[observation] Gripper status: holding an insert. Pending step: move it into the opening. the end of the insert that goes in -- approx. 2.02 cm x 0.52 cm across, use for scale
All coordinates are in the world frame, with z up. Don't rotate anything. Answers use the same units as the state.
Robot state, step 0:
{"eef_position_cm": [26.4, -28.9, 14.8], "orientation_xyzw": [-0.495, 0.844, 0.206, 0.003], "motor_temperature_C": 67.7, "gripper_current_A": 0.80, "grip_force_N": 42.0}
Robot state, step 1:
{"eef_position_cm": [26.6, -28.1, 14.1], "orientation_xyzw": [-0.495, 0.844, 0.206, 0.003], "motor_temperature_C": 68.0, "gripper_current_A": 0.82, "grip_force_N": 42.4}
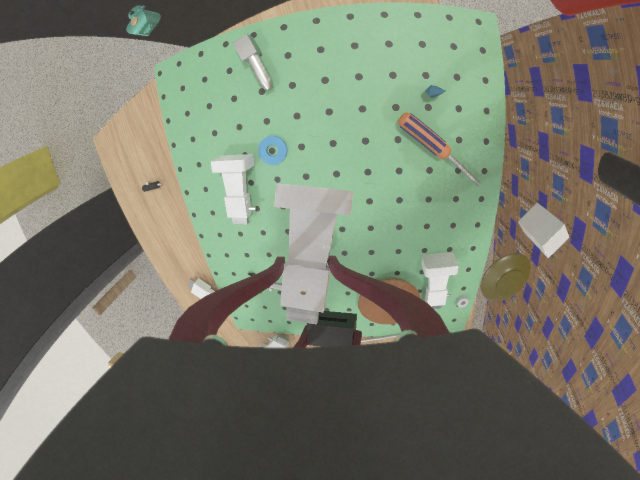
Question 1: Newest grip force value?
42.4 N
